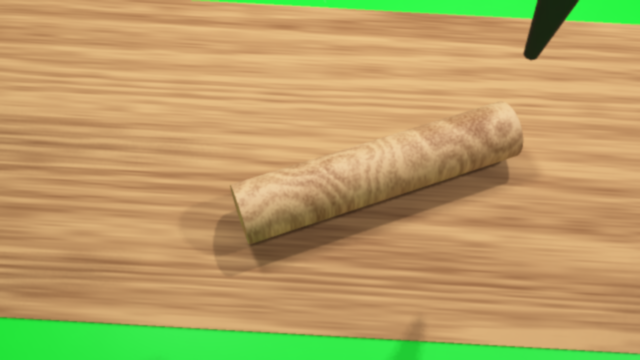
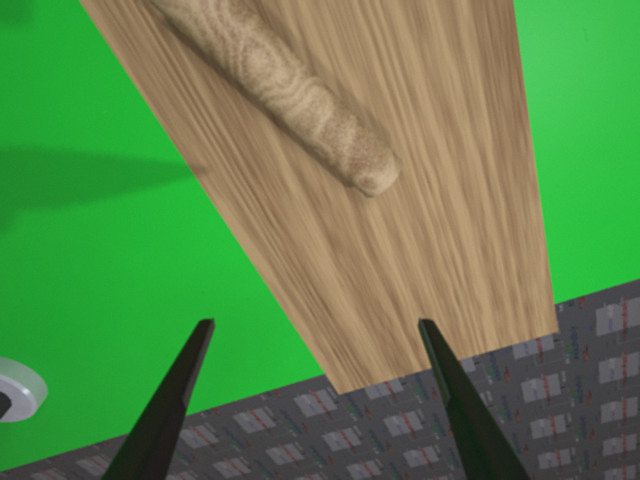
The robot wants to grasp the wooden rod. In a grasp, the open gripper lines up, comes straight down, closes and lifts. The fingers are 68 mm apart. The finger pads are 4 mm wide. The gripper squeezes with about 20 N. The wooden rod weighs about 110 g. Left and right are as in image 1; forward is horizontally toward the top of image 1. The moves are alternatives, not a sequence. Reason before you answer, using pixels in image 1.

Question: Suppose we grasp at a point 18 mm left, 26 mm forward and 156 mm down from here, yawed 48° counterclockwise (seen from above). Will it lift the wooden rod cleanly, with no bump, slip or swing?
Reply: Open fingertips: (413, 103) and (460, 190)
Their height above the table: 20 mm
Way in: clear.
The fingers overlap it by 17 mm from their tips.
Width at the pads: 36 mm
Once gripped, the pads press on it about 5° from head-on.
Weight: about 110 g
Center of mass: (378, 170), 40 mm horizontally from the middle of where it's gripped
The pads can hold that.
Answer: Yes

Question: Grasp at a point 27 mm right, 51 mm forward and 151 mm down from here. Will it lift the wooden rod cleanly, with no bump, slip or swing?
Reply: Open fingertips: (485, 148) and (521, 71)
Their height above the table: 25 mm
Way in: a finger hits the wooden rod at (485, 141).
Answer: No.

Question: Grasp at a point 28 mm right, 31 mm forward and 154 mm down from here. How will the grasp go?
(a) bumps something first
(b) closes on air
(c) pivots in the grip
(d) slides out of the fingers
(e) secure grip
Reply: Open fingertips: (490, 179) and (526, 98)
Their height above the table: 22 mm
Way in: clear.
The fingers overlap it by 14 mm from their tips.
They meet a corner or a slope.
That's too steep for friction to hold.
Answer: d

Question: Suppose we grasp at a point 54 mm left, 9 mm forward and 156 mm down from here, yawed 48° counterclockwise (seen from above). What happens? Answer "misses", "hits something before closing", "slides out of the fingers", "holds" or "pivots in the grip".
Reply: Open fingertips: (358, 124) and (402, 215)
Their height above the table: 20 mm
Way in: clear.
The fingers overlap it by 17 mm from their tips.
Width at the pads: 36 mm
Once gripped, the pads press on it about 5° from head-on.
Weight: about 110 g
Center of mass: (378, 170), 1 mm horizontally from the middle of where it's gripped
The pads can hold that.
Answer: holds

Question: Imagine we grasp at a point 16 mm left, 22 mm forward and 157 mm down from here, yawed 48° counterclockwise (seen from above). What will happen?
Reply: Open fingertips: (415, 108) and (463, 196)
Their height above the table: 19 mm
Way in: clear.
The fingers overlap it by 17 mm from their tips.
Width at the pads: 36 mm
Once gripped, the pads press on it about 5° from head-on.
Weight: about 110 g
Center of mass: (378, 170), 40 mm horizontally from the middle of where it's gripped
The pads can hold that.
Answer: It's held firmly, and lifts cleanly.
